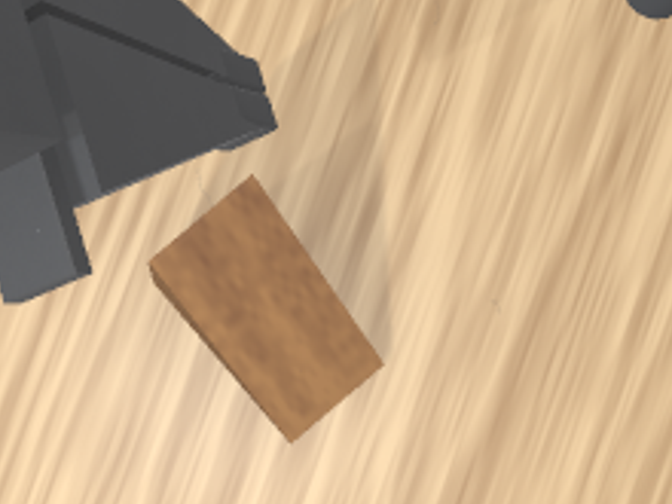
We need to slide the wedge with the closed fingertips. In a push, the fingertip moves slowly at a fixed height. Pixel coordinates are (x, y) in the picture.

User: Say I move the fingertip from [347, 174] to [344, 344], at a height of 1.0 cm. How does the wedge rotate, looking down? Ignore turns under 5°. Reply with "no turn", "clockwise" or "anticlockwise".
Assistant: clockwise
